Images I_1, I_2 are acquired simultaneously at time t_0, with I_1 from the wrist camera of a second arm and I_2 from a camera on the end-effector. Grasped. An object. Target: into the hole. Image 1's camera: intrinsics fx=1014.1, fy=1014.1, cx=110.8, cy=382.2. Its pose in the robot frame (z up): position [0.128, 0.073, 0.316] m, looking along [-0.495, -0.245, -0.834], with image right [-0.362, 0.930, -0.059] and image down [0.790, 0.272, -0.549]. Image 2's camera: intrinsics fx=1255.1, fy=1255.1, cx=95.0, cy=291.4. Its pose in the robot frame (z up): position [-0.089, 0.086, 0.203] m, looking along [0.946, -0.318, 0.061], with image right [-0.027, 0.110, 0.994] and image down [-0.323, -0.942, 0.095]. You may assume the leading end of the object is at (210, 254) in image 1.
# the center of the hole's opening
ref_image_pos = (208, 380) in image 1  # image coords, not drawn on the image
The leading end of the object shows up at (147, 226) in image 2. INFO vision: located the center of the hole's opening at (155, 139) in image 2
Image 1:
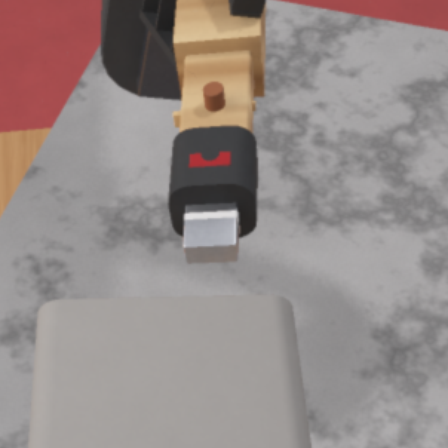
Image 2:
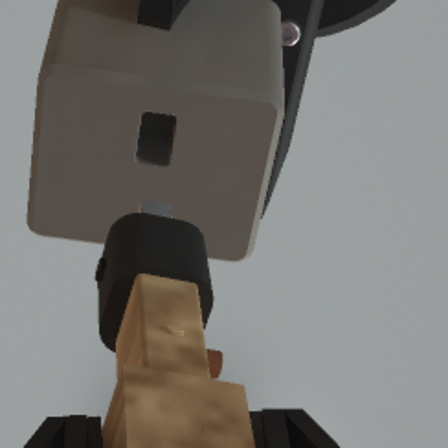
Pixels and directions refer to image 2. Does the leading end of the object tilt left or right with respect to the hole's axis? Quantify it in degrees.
6° left
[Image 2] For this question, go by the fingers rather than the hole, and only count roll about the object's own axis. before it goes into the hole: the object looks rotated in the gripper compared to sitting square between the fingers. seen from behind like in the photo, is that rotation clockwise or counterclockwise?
clockwise
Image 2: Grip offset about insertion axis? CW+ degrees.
+17°
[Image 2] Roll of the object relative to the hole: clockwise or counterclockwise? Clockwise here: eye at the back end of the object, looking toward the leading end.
clockwise
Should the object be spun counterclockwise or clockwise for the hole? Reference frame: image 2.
Counterclockwise
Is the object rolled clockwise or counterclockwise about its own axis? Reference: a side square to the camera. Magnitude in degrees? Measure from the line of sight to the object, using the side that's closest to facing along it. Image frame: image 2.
19° clockwise
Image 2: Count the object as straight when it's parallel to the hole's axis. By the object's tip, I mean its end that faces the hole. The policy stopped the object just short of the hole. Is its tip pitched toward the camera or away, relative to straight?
Its tip is pitched away from the camera.
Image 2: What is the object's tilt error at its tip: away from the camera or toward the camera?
The tip is off by 5° away from the camera.
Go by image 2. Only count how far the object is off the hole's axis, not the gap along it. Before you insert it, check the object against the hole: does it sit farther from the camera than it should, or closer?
Closer
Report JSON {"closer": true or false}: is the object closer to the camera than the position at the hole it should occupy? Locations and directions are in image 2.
{"closer": true}
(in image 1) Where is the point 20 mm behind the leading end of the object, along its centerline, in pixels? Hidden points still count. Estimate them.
(216, 140)
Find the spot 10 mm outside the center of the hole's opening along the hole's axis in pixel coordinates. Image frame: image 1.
(204, 315)
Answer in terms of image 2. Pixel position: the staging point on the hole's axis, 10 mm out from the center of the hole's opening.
(151, 184)
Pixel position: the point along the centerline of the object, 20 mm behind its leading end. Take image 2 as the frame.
(157, 332)
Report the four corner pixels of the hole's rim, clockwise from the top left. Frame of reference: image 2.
(141, 111), (177, 116), (169, 167), (134, 162)
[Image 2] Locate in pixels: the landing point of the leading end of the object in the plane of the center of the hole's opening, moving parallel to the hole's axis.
(157, 131)
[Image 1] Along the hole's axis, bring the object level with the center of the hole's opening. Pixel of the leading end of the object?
(219, 380)
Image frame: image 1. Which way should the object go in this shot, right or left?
It should go left.
